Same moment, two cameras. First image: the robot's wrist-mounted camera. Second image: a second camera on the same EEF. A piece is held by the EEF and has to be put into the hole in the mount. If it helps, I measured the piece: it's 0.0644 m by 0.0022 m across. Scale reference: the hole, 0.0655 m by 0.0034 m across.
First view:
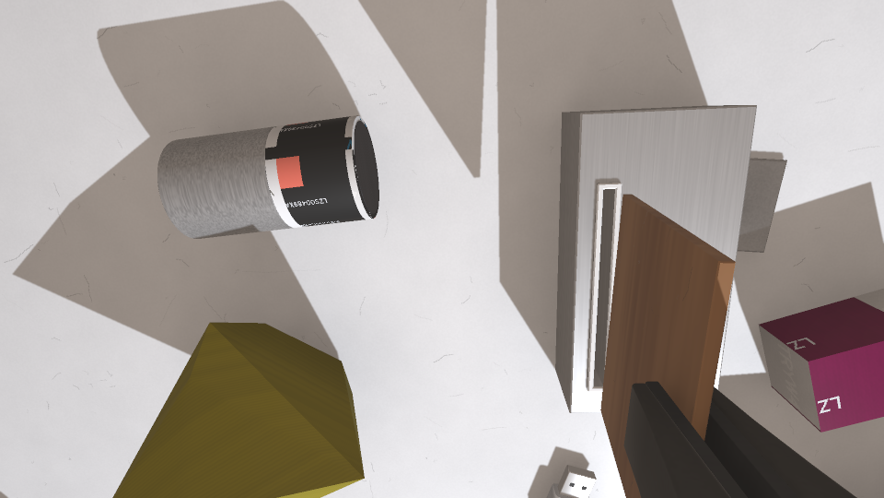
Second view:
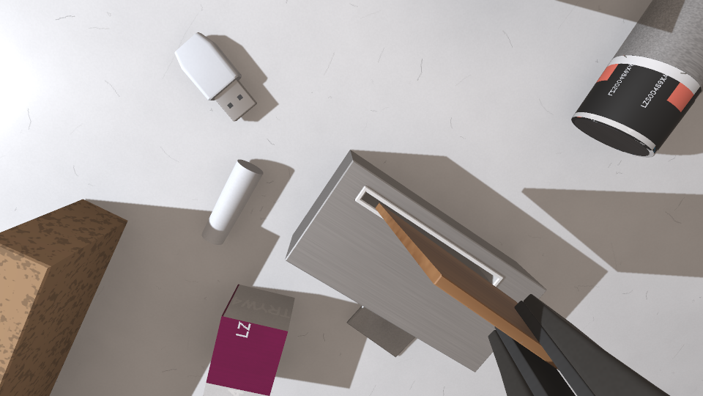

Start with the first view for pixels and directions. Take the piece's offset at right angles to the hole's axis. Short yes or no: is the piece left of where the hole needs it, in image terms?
Yes
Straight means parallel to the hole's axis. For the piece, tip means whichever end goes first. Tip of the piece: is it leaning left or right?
Right.
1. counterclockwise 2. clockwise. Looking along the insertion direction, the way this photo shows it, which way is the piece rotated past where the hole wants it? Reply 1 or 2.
2
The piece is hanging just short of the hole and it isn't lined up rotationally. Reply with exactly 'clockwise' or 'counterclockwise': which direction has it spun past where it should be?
clockwise
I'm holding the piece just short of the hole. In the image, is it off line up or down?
up
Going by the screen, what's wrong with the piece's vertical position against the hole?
It's high
